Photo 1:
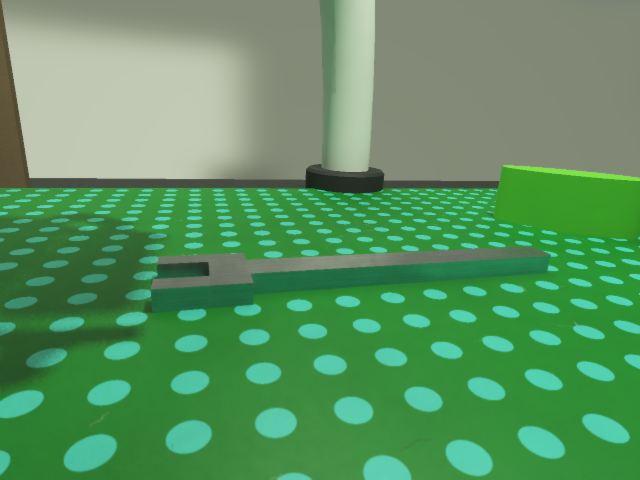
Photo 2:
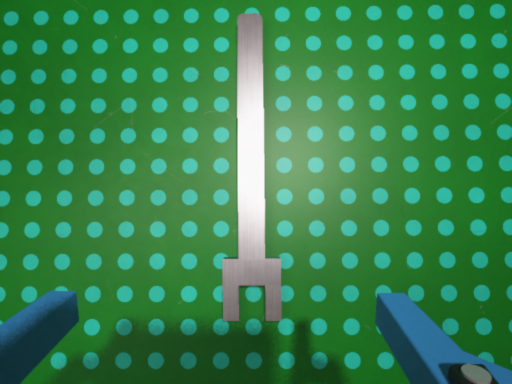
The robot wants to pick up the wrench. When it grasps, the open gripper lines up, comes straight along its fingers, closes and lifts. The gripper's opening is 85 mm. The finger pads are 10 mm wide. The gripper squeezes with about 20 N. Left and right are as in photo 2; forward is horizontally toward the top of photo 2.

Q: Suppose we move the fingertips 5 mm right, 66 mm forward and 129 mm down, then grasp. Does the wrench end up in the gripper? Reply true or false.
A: true
